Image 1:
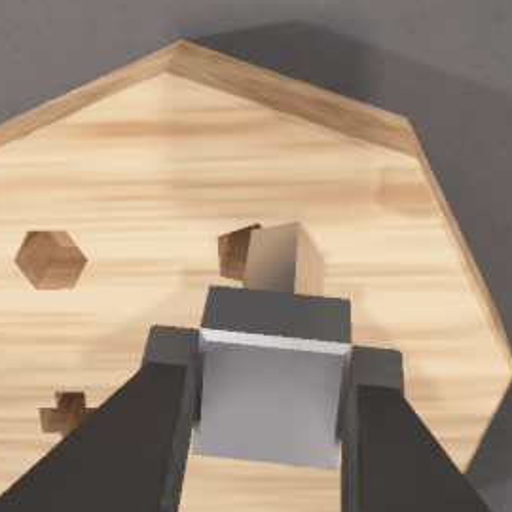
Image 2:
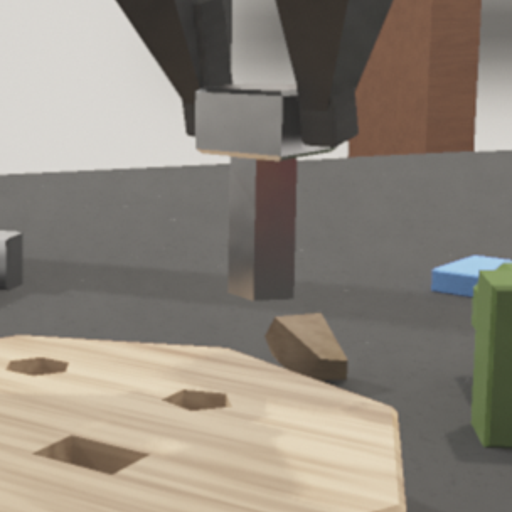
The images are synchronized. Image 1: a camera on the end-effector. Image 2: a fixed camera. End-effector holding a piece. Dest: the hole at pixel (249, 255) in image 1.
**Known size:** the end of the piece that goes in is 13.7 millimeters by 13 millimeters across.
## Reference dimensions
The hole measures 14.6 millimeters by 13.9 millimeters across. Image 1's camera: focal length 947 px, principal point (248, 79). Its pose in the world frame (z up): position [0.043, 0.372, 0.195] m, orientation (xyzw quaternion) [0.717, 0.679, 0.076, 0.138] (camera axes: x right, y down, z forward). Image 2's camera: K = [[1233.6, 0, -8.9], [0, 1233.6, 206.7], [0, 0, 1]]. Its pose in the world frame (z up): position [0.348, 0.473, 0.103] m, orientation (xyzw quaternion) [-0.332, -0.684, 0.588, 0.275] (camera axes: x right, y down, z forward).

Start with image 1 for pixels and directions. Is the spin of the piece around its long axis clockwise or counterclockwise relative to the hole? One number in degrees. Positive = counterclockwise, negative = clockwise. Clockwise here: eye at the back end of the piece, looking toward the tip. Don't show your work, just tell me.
-8
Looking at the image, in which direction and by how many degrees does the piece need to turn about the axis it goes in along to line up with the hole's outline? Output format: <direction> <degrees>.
counterclockwise 8
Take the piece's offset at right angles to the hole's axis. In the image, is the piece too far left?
No
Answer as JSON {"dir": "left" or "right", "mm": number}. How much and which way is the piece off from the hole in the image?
{"dir": "right", "mm": 6.3}
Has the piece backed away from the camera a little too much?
No
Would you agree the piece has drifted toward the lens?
Yes
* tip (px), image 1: (282, 254)
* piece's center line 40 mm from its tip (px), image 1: (270, 395)
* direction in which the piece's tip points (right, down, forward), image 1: [0.08, -0.30, 0.95]
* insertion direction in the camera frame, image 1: [0.08, -0.30, 0.95]
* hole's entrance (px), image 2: (198, 399)
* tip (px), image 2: (263, 293)
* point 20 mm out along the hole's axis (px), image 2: (199, 304)
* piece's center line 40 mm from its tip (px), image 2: (267, 97)
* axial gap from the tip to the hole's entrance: 21.3 mm
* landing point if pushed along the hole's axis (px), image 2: (261, 393)
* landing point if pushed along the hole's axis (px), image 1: (287, 203)
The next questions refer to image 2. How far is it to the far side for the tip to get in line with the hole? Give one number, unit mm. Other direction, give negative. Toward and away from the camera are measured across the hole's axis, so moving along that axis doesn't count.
-6.1
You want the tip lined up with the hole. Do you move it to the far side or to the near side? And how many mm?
near side, 6.1 mm
